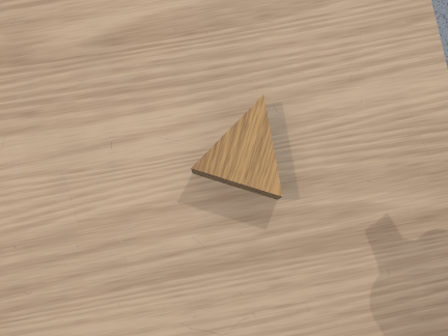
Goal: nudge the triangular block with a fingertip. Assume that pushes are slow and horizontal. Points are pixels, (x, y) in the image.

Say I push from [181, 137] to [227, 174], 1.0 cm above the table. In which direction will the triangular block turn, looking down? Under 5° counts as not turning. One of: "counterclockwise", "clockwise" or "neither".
counterclockwise
